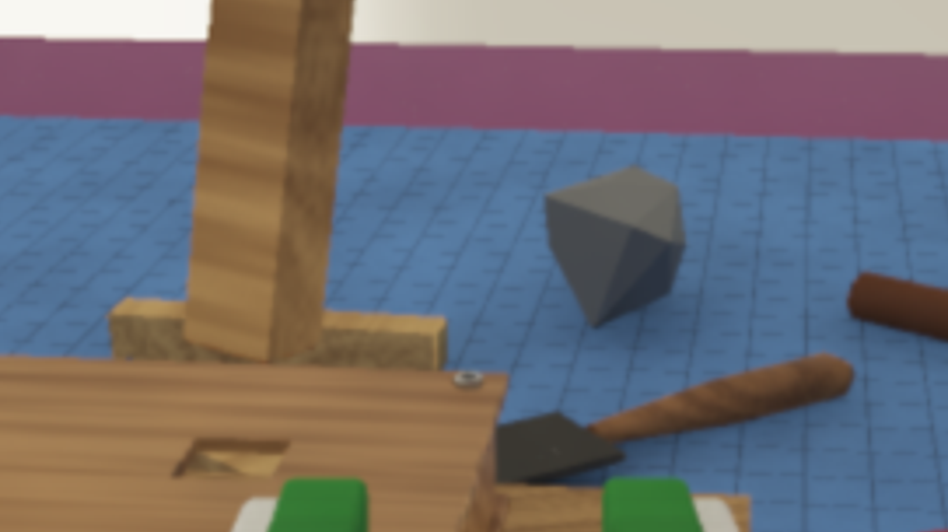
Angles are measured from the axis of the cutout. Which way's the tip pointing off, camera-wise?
Toward the camera.

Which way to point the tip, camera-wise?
Away from the camera.

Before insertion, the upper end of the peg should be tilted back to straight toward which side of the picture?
Left

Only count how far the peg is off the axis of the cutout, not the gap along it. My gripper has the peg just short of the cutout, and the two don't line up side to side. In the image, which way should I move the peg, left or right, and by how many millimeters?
Left, 4 mm

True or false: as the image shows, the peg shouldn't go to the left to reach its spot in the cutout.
False
